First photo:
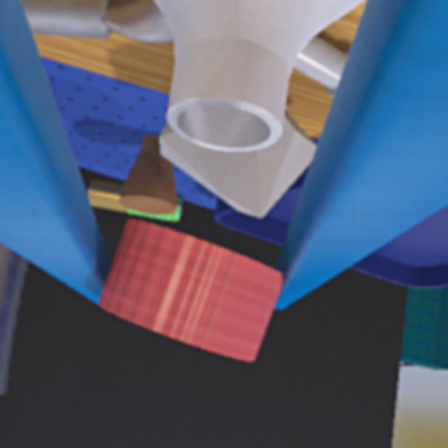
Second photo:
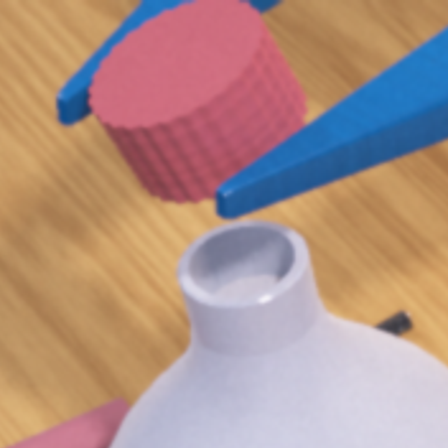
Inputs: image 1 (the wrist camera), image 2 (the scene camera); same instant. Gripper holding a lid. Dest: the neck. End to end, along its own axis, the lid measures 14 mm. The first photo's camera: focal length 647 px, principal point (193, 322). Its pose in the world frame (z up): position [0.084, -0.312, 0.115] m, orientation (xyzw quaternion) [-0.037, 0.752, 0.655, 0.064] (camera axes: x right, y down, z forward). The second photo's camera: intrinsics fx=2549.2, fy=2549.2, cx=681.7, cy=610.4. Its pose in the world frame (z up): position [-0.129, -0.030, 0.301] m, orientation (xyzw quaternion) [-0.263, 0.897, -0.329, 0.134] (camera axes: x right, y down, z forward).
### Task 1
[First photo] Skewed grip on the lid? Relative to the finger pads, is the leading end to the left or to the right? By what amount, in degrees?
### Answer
right, 20°
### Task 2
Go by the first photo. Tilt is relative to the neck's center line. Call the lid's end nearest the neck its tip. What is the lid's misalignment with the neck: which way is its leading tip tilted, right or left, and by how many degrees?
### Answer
Right, 12 degrees
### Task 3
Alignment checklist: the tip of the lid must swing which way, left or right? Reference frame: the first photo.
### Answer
left
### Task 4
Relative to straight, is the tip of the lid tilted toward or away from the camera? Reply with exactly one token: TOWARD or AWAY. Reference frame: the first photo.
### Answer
TOWARD
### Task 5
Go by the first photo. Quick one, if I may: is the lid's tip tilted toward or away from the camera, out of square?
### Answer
Toward
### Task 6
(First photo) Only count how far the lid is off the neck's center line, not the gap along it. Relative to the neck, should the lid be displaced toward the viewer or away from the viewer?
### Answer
Away from the viewer
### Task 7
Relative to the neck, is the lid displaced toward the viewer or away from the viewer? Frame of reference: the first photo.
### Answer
Toward the viewer
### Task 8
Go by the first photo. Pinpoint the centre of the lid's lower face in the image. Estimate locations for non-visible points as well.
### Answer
(206, 248)
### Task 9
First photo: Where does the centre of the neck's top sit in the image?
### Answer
(223, 127)
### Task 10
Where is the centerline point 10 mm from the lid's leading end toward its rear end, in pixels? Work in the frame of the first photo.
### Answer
(184, 310)
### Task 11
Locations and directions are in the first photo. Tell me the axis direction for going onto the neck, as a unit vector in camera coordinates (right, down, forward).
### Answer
[0.14, -0.98, 0.13]
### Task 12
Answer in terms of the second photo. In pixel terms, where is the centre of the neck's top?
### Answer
(242, 261)
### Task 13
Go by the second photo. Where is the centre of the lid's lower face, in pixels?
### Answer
(222, 138)
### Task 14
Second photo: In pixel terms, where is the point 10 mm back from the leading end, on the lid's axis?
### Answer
(187, 81)
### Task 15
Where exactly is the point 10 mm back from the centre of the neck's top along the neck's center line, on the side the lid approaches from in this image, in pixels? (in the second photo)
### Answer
(227, 205)
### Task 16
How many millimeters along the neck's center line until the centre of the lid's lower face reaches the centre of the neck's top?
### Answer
20 mm
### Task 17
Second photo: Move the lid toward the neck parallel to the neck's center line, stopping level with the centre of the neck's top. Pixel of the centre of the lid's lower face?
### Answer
(251, 253)
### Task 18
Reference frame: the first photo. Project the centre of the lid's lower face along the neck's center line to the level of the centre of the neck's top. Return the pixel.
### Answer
(225, 122)
